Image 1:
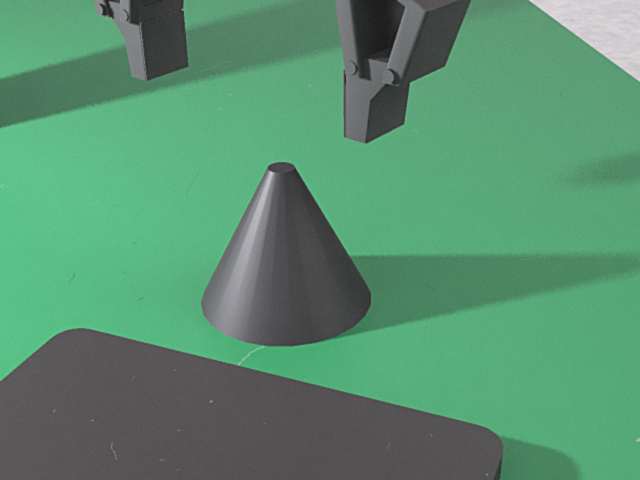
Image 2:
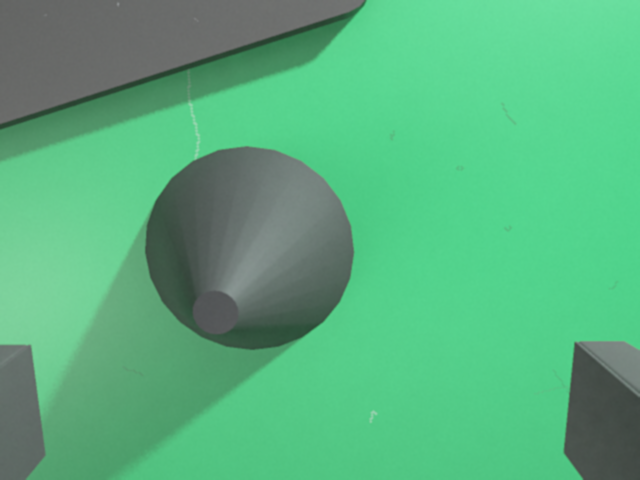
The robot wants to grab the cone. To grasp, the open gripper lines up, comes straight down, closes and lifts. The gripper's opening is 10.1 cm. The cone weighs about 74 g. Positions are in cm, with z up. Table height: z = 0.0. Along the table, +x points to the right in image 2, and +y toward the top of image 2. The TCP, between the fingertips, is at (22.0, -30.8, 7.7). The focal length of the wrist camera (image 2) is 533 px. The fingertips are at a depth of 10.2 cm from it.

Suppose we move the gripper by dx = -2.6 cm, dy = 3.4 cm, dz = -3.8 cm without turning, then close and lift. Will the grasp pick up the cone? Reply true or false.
false

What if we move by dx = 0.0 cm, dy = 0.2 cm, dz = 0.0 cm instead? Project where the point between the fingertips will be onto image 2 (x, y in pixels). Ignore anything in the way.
(303, 390)

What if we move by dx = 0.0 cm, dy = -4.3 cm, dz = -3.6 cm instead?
(308, 477)

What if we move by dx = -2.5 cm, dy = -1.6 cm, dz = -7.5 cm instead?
(236, 329)
